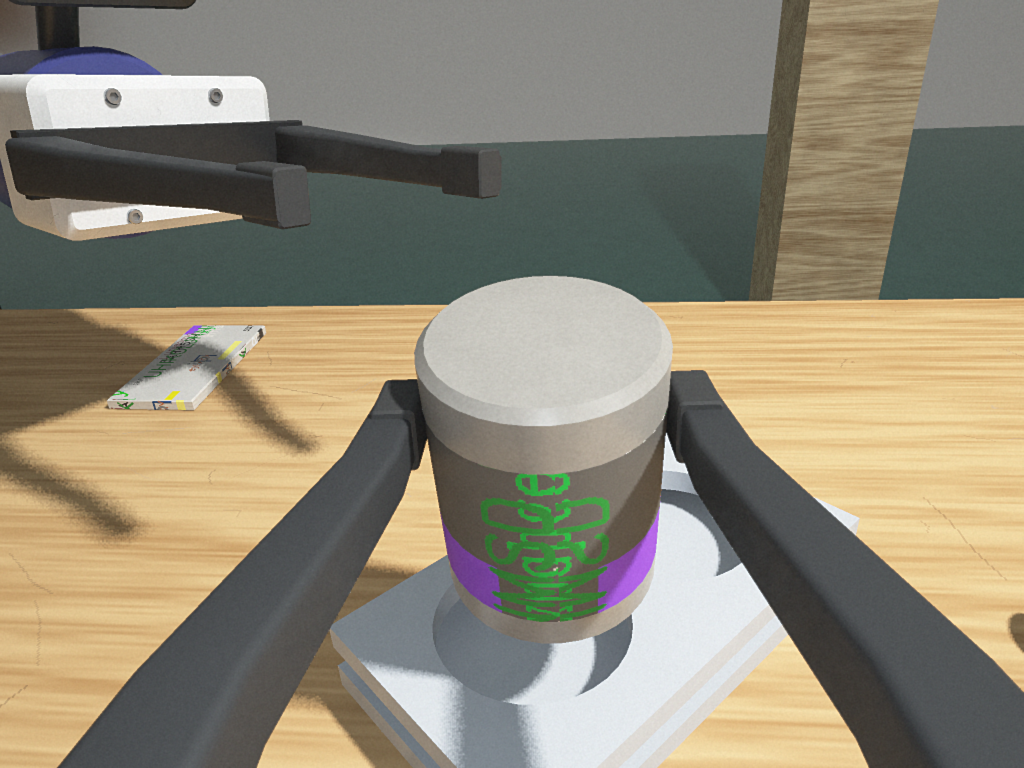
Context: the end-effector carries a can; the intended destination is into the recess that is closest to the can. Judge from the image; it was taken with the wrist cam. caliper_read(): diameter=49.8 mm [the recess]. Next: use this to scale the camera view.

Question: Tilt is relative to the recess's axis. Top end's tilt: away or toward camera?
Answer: toward

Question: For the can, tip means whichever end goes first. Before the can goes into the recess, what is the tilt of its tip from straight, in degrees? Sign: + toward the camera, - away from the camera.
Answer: -8°

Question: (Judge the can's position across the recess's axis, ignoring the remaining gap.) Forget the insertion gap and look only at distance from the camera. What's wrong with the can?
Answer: Too close to the camera.

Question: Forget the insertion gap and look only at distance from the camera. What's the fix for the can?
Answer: Move it away from the camera.

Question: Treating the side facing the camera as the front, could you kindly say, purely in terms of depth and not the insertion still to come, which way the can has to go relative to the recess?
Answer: Toward the back

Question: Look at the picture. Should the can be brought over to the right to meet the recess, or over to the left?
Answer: left
